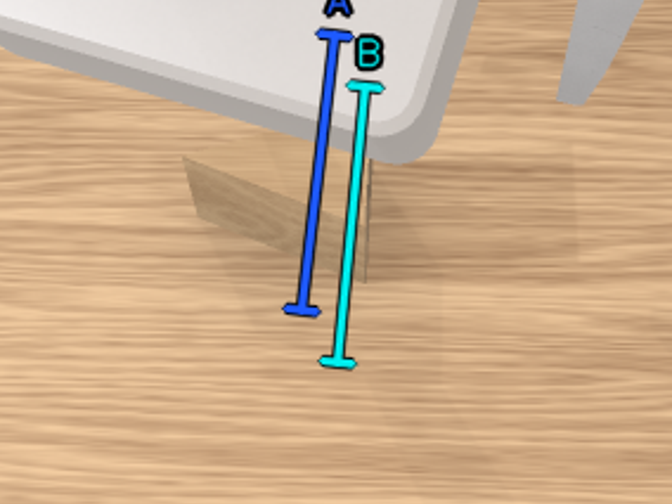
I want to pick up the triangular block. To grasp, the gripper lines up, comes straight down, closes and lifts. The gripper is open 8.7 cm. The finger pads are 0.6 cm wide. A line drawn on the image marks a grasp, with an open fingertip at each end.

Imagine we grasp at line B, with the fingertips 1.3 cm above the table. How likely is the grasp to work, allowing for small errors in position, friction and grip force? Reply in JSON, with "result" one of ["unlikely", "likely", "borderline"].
{"result": "likely"}
